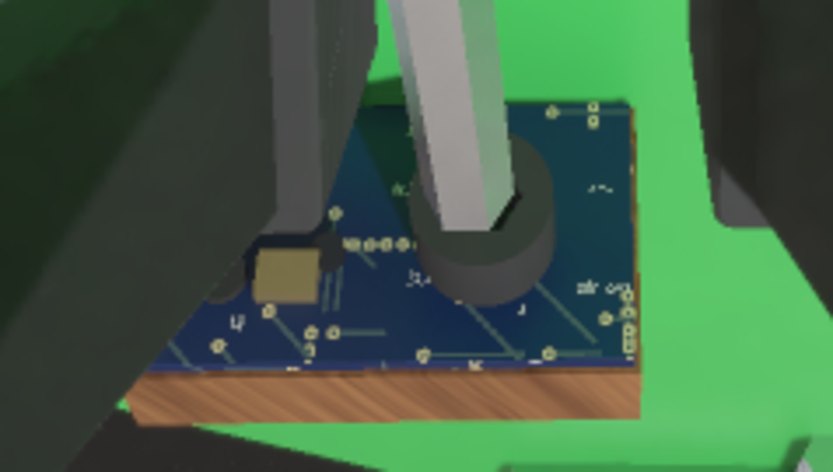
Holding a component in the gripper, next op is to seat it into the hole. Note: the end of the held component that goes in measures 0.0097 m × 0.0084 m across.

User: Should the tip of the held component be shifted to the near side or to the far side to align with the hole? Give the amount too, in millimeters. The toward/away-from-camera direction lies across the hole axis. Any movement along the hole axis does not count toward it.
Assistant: far side, 16.1 mm
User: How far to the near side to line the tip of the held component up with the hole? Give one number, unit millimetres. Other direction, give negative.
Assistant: -16.1
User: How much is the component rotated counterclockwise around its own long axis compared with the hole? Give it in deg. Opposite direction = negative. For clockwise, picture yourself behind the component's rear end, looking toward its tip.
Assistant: -1
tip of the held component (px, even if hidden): [469, 194]
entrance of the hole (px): [480, 195]
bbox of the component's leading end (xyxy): [432, 163, 505, 227]
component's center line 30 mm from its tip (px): [448, 53]
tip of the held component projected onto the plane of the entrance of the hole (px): [486, 320]
